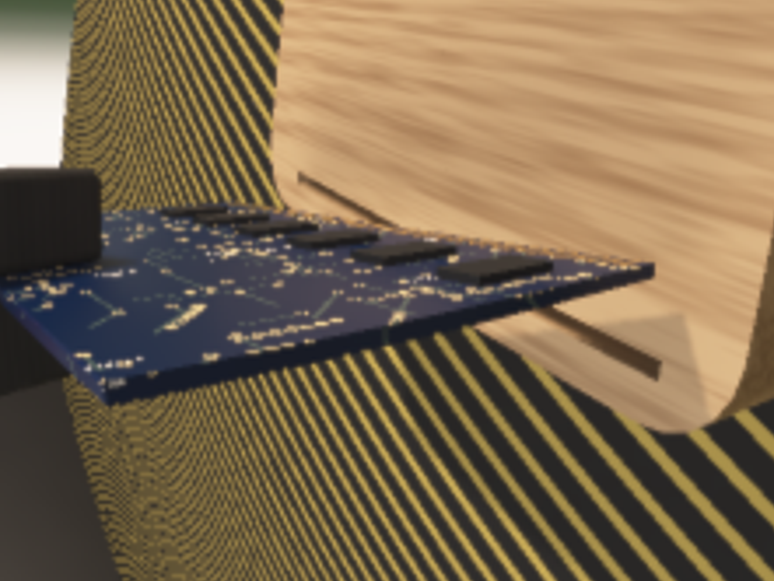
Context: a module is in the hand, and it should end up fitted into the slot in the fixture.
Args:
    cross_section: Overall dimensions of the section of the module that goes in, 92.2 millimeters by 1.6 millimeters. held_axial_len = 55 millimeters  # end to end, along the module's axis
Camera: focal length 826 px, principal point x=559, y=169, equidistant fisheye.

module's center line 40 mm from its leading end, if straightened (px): x=98, y=248

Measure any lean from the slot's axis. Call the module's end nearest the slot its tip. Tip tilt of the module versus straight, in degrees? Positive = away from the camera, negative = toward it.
+6°

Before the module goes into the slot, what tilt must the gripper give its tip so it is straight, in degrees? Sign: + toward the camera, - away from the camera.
+6°

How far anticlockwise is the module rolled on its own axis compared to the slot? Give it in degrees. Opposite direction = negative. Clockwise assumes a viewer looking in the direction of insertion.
10

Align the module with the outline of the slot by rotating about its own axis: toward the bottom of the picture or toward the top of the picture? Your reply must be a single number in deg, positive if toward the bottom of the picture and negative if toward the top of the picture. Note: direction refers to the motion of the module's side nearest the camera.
10
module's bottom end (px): x=382, y=229
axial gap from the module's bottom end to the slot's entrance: 7.7 mm
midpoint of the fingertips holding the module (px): x=68, y=263
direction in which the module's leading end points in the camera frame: [0.66, -0.05, 0.75]
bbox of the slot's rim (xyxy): [300, 172, 651, 376]
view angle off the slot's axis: 58 degrees
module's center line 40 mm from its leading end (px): x=108, y=262
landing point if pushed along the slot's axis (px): x=428, y=226
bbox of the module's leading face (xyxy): [241, 202, 637, 275]
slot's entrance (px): x=424, y=248

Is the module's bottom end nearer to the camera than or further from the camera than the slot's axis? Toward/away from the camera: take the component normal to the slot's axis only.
nearer

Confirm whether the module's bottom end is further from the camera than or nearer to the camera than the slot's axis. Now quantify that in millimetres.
nearer, 1.5 mm
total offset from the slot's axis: 3.5 mm
